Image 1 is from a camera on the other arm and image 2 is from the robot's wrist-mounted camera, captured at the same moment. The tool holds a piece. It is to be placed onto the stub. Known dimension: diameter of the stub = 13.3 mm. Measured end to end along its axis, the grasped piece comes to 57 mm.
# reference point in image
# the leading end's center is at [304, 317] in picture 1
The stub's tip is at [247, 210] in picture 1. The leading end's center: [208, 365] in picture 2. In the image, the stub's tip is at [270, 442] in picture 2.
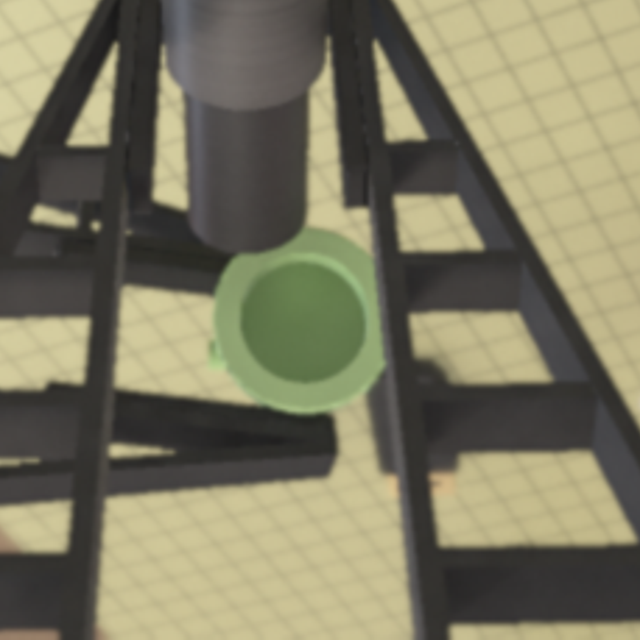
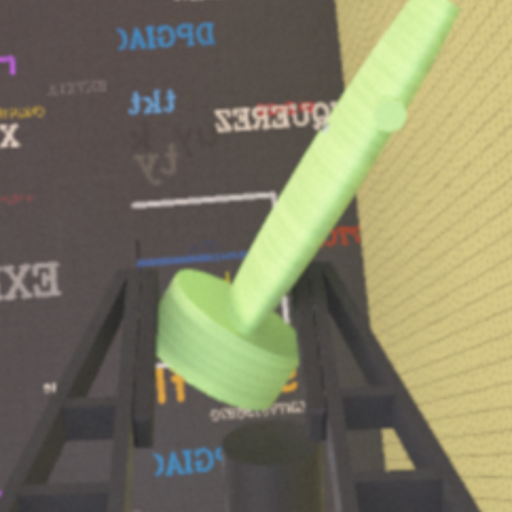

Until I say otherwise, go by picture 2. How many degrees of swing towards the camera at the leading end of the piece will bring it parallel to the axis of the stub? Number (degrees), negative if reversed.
-1

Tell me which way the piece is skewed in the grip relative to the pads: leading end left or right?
left

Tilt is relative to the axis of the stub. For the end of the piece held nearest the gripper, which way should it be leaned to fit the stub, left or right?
left

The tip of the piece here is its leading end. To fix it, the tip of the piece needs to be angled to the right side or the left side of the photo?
It needs to be angled to the right side.

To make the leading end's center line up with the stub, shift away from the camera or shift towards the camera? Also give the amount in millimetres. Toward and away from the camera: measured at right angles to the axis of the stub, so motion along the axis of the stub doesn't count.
towards, 6.0 mm

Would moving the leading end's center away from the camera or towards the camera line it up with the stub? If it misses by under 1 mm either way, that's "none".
towards

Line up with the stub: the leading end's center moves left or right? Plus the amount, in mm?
right, 7.6 mm

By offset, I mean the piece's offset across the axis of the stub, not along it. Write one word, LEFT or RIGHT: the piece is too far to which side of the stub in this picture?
LEFT
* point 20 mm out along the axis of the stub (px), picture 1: [249, 330]
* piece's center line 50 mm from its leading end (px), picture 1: [298, 357]
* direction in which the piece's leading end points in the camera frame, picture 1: [-0.02, -0.30, -0.95]
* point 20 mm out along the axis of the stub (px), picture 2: [262, 300]
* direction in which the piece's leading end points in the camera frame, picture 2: [-0.52, 0.82, 0.24]
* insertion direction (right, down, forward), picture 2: [0.05, 0.94, 0.33]
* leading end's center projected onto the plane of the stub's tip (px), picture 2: [213, 426]
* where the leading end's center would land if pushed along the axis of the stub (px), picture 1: [305, 260]

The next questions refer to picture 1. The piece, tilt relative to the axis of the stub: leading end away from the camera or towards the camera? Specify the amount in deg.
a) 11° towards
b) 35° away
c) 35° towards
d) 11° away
c

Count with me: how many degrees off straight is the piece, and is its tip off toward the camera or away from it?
35 degrees, toward the camera.
